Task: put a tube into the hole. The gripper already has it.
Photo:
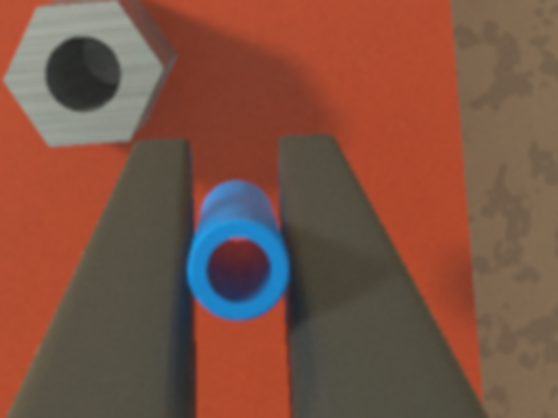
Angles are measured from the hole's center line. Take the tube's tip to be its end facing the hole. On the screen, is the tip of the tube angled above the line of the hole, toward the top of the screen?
No
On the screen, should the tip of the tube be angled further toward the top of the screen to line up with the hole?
Yes
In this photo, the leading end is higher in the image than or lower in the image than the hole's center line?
lower
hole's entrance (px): [82, 74]
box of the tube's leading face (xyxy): [200, 180, 273, 254]
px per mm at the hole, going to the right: 11.4
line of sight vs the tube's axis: 4°
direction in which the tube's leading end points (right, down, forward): [0.01, 0.05, 1.00]
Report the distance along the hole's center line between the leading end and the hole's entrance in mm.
Unclear from nearly end-on: probably 0 to 10 mm. A look from the side would help.
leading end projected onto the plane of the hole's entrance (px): [240, 209]
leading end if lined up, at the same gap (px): [76, 78]
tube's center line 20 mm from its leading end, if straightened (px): [219, 263]
